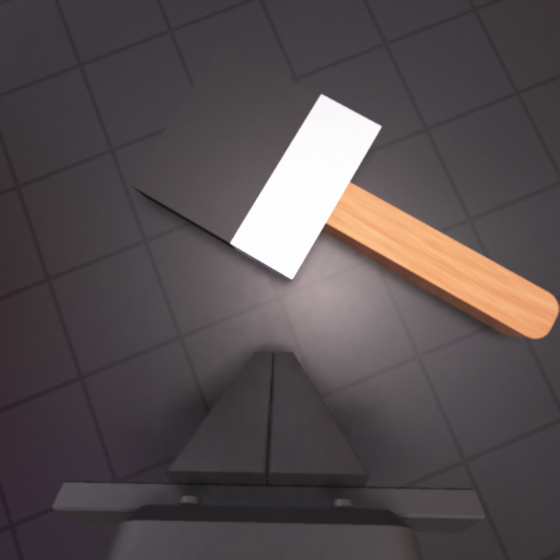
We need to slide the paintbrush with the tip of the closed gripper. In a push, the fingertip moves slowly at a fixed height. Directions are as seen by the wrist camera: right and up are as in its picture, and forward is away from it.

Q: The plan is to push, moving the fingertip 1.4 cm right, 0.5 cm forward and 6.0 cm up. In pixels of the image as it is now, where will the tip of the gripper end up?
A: [311, 199]

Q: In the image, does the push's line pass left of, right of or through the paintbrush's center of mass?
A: Through it

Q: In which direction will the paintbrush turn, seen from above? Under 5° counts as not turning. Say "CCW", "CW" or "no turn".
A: no turn

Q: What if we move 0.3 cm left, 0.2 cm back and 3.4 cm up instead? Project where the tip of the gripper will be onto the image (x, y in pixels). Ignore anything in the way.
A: [265, 265]

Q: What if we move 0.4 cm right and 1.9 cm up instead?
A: [285, 306]

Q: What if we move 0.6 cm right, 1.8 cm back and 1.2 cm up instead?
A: [293, 332]

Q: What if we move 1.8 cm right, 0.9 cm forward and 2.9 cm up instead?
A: [319, 279]

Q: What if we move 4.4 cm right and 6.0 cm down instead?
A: [393, 519]

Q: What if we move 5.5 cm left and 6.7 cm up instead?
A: [126, 175]
